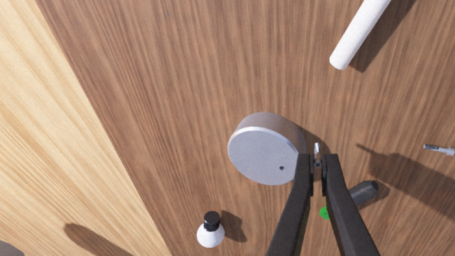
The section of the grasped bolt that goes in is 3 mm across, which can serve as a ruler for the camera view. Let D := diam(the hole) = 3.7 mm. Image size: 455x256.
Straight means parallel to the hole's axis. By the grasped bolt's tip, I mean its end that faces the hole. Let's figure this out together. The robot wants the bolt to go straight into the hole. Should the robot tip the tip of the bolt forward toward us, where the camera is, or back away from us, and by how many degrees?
Forward toward us, 5 degrees.
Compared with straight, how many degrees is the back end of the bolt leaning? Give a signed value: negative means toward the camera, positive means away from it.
-5°
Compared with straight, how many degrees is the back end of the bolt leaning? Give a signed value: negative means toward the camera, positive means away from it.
-5°
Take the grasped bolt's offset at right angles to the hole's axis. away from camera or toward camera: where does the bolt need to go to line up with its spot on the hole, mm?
away from camera, 29 mm
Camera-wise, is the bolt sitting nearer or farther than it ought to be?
nearer
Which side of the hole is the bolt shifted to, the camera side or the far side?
The camera side, 29 mm.
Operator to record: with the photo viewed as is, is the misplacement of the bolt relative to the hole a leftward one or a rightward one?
Rightward
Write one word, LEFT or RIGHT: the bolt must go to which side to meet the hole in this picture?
LEFT
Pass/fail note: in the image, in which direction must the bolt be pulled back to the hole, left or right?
Left
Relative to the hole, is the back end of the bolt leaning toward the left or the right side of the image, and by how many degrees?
Toward the right side, 11 degrees
